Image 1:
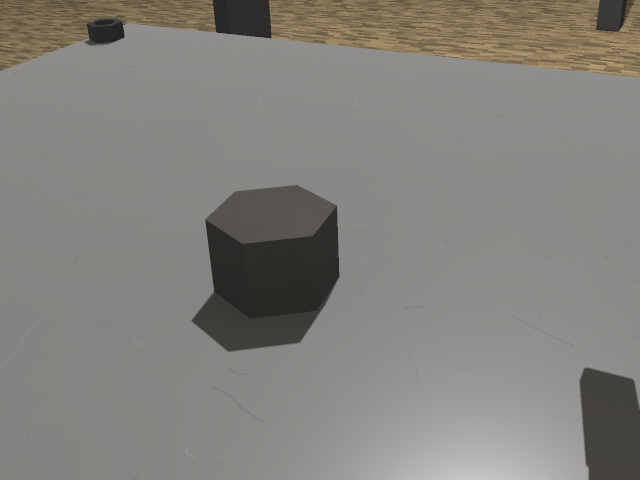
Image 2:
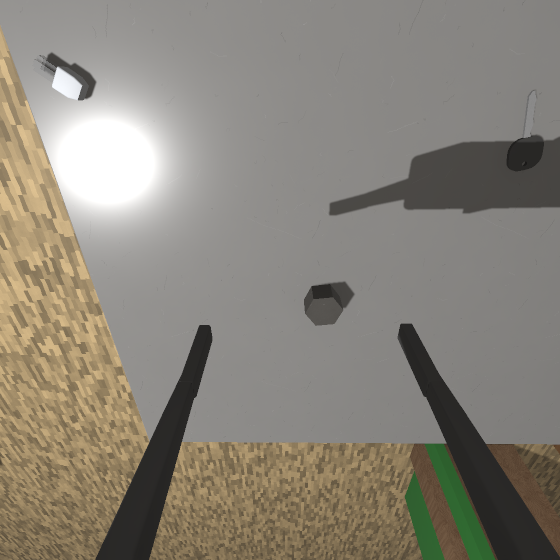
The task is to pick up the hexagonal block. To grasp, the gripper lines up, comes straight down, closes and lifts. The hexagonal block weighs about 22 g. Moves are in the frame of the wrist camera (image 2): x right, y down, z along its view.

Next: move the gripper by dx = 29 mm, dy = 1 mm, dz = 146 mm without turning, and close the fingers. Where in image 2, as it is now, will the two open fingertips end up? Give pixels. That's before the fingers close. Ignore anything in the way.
[270, 310] and [374, 309]

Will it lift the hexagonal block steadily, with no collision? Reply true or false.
true

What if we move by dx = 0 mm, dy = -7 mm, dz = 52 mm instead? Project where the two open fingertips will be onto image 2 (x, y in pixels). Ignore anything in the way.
[226, 311] and [372, 310]

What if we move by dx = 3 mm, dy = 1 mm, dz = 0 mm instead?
[217, 334] and [404, 333]

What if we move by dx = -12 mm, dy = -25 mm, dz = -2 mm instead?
[190, 288] and [378, 286]

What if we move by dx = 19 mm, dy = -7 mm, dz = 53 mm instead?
[253, 310] and [398, 309]

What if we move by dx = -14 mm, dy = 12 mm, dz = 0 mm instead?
[187, 353] and [373, 352]

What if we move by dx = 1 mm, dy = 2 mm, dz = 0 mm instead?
[212, 336] and [399, 334]

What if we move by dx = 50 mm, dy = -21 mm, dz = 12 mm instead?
[298, 294] and [474, 292]

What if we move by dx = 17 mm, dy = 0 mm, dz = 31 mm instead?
[247, 324] and [407, 323]
